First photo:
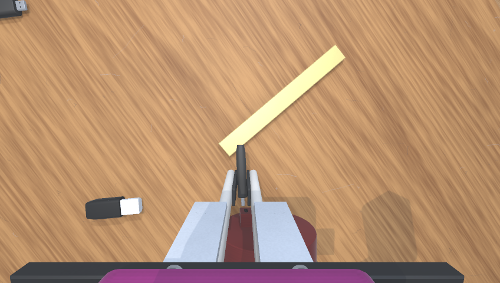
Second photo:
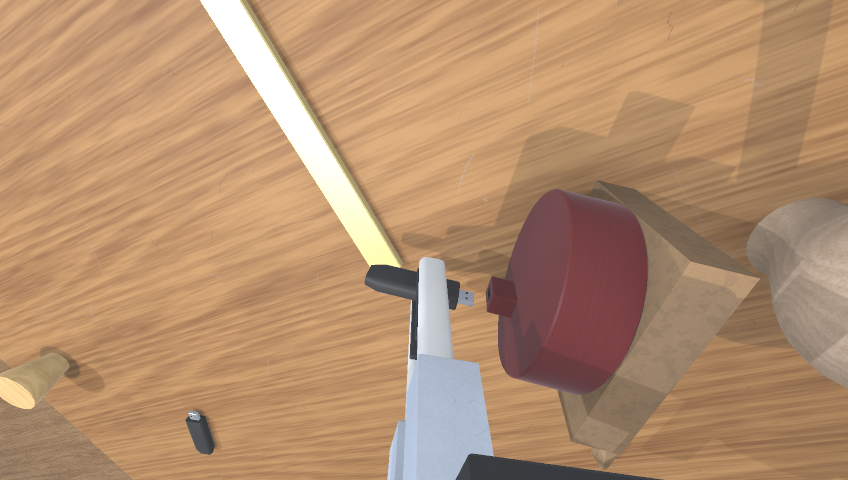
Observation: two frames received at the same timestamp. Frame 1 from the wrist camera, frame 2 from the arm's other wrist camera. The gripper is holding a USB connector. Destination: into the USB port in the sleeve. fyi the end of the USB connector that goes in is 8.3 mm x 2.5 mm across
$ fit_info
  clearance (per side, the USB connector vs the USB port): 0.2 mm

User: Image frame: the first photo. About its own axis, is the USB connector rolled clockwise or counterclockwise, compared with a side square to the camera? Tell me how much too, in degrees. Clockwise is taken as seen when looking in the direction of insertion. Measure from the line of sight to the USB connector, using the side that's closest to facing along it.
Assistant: Hard to tell from this view: probably between 34° clockwise and 11° counterclockwise. I'd look again from closer, or from another side.
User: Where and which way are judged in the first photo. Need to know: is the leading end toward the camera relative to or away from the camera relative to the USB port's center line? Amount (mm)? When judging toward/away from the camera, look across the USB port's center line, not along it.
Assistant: toward, 4 mm
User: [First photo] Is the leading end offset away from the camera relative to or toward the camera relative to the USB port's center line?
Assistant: toward
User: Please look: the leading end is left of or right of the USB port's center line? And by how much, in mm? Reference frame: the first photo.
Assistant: left, 2 mm
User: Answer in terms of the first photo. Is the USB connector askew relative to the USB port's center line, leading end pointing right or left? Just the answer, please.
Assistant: right
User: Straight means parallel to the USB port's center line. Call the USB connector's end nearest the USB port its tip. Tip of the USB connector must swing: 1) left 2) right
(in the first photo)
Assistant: 1
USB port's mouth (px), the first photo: (245, 210)
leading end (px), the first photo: (243, 204)
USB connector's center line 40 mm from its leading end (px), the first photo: (240, 154)
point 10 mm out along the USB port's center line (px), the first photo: (245, 198)
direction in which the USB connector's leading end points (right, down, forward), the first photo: [0.04, 1.00, 0.00]
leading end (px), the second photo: (473, 299)
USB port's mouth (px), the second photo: (489, 293)
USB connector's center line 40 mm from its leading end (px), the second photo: (384, 278)
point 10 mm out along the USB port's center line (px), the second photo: (467, 287)
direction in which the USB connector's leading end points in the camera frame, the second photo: [0.97, 0.22, -0.07]
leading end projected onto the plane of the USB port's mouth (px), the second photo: (487, 303)
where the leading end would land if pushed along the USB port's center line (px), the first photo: (243, 212)
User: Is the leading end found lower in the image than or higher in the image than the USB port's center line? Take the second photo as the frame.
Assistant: lower
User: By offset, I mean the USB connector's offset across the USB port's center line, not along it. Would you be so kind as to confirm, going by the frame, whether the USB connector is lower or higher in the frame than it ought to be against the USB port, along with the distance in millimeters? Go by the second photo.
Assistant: Lower, 4 mm
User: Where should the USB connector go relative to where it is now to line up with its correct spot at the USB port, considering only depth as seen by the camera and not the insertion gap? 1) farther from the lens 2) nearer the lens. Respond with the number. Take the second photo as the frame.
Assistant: 1
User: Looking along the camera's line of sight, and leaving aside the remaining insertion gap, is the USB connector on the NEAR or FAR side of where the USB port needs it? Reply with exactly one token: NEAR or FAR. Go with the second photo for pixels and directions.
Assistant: NEAR
